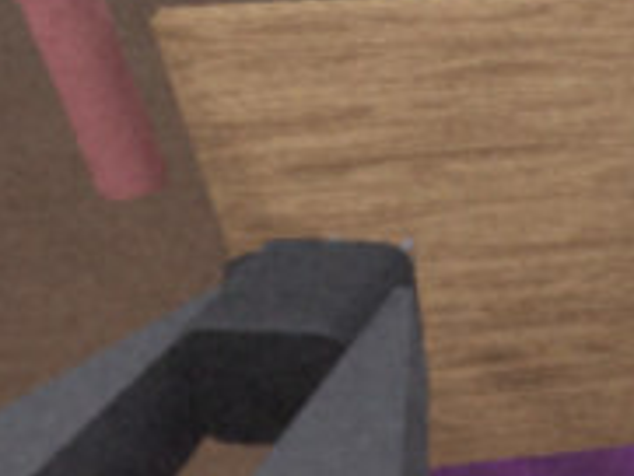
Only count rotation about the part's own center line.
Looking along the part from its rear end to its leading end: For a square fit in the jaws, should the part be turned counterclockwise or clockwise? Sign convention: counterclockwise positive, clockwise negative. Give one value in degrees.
3
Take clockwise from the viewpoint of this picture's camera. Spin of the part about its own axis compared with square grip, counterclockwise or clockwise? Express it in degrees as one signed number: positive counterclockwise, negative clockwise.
-3
